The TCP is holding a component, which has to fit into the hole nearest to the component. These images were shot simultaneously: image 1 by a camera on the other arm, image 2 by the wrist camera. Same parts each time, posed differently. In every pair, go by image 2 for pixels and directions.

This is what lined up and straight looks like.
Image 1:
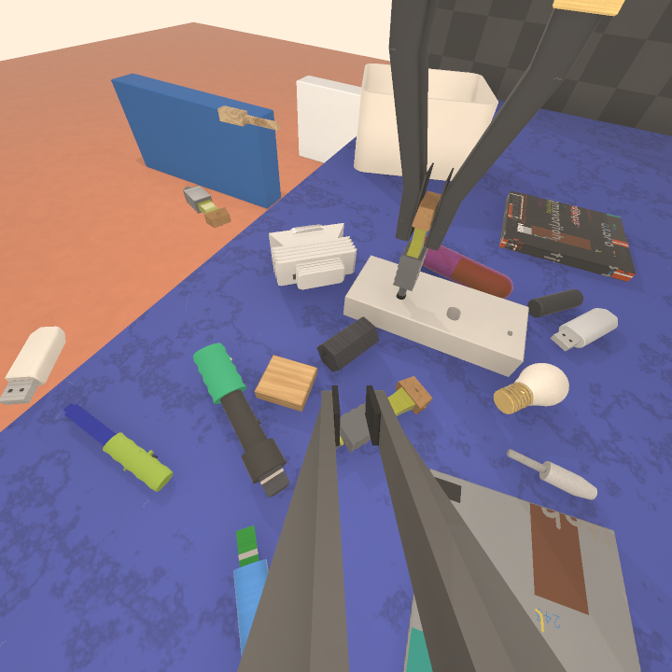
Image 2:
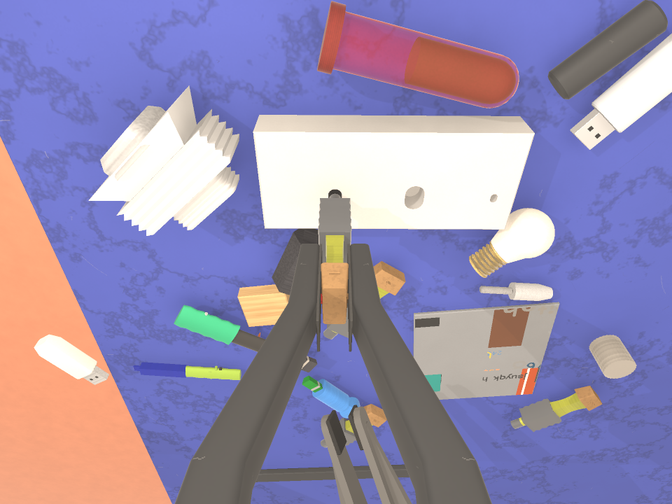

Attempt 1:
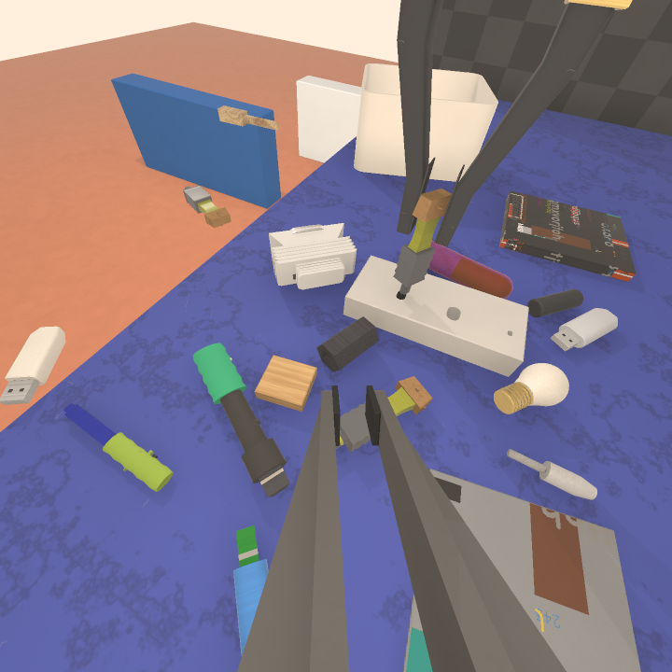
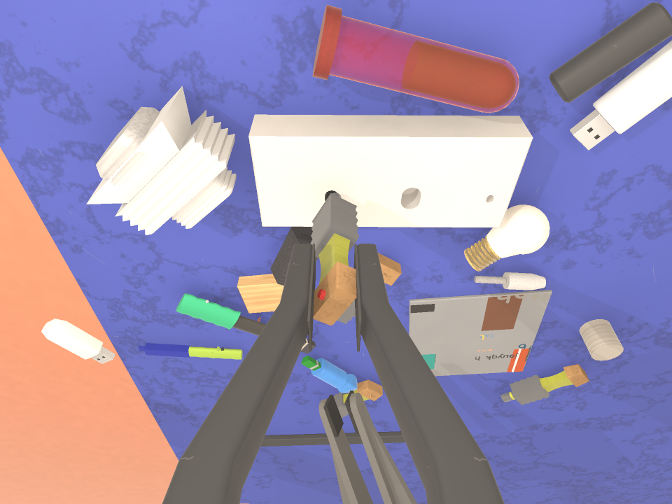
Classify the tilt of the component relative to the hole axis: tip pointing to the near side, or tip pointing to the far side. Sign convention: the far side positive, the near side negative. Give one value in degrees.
5

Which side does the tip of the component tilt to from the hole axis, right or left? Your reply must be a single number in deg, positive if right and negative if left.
0

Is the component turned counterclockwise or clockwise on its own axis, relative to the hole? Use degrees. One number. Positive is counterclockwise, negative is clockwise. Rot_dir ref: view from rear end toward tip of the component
-30

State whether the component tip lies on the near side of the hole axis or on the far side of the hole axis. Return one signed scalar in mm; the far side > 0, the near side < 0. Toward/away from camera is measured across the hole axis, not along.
-1.5

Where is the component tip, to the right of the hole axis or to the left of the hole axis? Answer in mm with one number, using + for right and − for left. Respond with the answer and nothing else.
1.1
